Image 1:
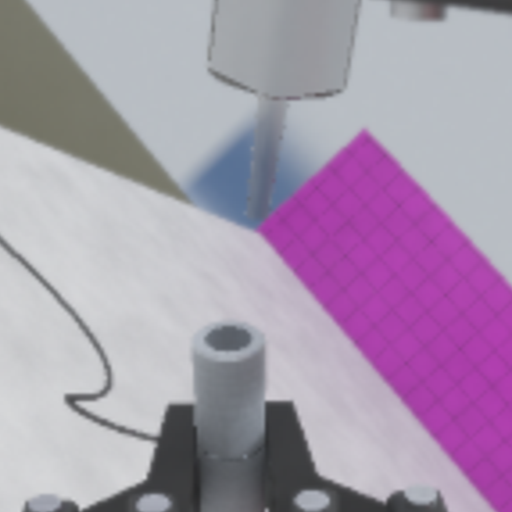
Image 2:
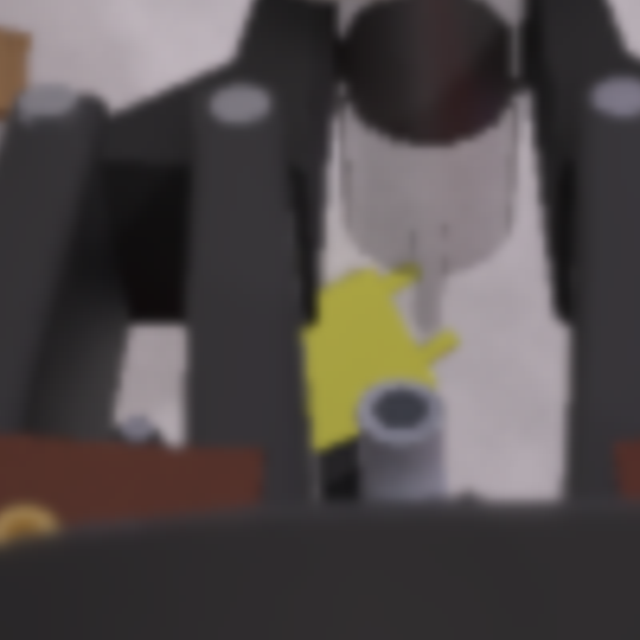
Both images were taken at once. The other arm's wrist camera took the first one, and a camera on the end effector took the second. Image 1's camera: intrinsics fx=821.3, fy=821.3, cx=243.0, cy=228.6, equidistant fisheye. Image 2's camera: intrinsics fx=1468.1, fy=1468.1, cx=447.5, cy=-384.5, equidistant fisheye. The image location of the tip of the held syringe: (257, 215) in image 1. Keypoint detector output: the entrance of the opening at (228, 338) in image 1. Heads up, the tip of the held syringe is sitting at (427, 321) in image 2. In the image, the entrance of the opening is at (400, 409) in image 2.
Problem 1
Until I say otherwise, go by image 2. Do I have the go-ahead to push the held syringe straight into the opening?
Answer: No. Swing the held syringe's back end 8° farther from the camera, pivoting on its tip. Shift the held syringe 3.8 mm left and 2.9 mm farther from the camera. Then guide it straight in.

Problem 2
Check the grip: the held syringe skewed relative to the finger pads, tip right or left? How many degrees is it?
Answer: Left, 1°
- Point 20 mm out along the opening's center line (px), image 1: (225, 220)
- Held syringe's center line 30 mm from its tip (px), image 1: (285, 13)
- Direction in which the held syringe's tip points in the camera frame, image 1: [-0.12, 0.87, 0.48]
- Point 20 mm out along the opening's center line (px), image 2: (395, 305)
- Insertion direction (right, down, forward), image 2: [0.01, 0.95, 0.32]
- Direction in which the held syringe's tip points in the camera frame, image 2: [-0.01, 0.89, 0.46]
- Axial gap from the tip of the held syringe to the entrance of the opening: 20.1 mm
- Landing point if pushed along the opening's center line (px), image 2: (430, 424)
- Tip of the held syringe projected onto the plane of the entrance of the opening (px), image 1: (257, 333)

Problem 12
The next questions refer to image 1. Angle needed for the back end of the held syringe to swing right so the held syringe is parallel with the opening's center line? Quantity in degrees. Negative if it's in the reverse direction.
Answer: -7

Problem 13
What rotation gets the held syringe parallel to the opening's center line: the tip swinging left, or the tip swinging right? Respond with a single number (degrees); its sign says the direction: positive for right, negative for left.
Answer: 7

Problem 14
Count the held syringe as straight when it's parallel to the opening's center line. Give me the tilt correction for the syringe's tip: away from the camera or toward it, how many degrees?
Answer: Toward the camera, 4°
